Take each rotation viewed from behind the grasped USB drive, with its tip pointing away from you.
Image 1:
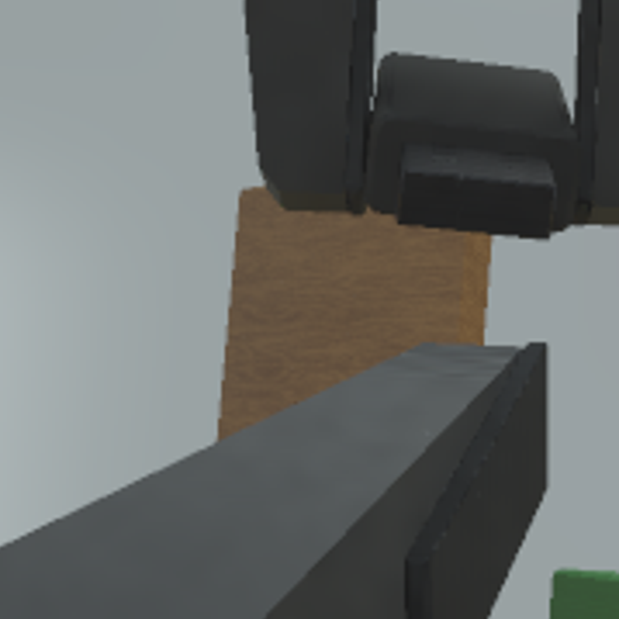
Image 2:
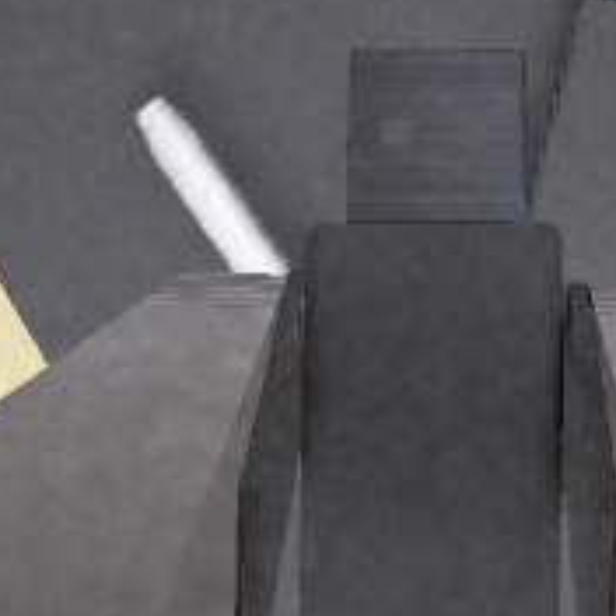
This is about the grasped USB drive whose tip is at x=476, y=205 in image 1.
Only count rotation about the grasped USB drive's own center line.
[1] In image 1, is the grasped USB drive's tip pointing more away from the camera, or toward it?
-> toward
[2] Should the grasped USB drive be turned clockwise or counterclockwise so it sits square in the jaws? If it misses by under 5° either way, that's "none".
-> none
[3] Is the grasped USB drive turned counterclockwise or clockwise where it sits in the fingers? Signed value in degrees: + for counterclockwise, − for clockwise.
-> 4.0
